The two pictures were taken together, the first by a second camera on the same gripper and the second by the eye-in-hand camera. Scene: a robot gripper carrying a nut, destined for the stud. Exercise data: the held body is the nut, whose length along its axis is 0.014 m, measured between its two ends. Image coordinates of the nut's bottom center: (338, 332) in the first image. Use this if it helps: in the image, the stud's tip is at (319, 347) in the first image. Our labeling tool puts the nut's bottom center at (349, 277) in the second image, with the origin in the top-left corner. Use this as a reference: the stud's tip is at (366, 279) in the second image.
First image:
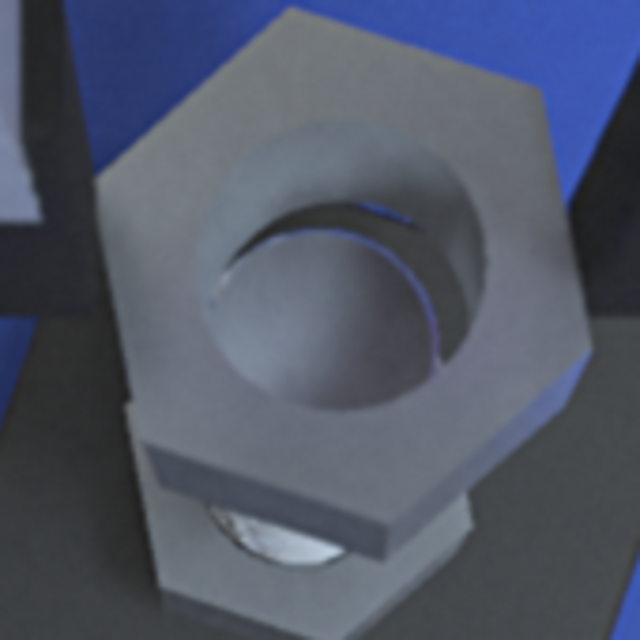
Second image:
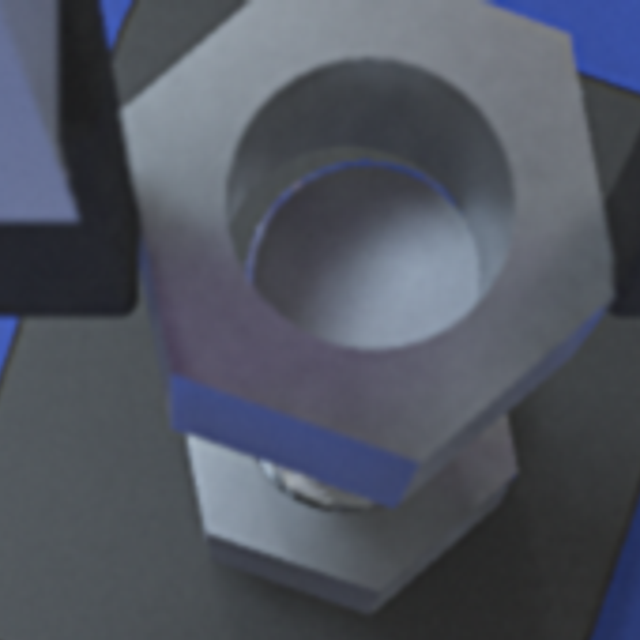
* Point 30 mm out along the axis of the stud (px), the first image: (346, 182)
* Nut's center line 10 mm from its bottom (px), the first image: (339, 284)
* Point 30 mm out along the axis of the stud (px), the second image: (396, 94)
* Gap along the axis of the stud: 1.9 mm
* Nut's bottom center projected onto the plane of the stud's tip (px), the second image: (348, 286)
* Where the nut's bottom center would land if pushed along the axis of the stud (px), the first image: (337, 340)
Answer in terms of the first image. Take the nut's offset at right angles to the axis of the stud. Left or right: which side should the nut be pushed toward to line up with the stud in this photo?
left
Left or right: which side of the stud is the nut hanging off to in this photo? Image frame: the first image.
right
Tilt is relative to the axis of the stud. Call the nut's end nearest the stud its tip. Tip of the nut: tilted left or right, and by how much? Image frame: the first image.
Right by 3°
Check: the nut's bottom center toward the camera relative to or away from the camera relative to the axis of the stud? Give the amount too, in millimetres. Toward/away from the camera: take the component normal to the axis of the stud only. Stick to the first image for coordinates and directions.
Away, 0.7 mm
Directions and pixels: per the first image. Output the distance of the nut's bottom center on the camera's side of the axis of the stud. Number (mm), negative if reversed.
-0.7
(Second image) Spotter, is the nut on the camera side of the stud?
Yes
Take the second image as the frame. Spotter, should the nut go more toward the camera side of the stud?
No
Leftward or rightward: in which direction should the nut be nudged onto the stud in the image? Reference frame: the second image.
Rightward
